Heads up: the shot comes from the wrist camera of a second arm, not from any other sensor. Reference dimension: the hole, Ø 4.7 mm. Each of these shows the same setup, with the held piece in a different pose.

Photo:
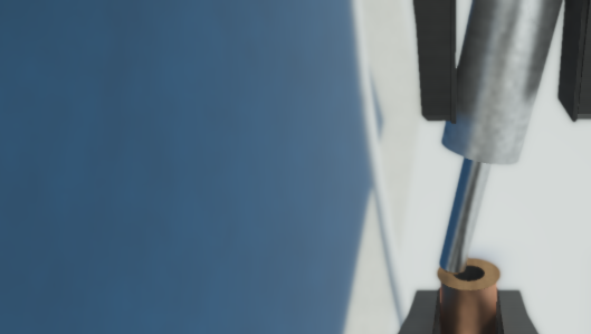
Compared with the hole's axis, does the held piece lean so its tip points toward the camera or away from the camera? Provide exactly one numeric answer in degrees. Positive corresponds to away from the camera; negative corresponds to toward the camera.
-4

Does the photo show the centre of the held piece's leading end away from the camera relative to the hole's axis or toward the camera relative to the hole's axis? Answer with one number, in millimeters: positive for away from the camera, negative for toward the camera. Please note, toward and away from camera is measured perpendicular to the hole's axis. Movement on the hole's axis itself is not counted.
-1.7

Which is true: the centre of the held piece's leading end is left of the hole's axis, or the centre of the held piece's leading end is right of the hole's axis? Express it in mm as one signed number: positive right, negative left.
-2.6

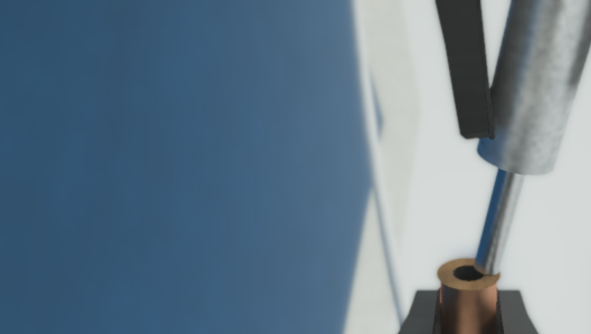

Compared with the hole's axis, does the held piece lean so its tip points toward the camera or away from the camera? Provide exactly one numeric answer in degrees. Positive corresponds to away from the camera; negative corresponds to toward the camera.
1

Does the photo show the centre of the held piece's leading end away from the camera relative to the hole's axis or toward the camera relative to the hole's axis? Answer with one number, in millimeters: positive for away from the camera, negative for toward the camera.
0.1

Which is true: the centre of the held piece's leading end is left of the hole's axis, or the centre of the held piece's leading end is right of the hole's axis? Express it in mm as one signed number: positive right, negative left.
2.5
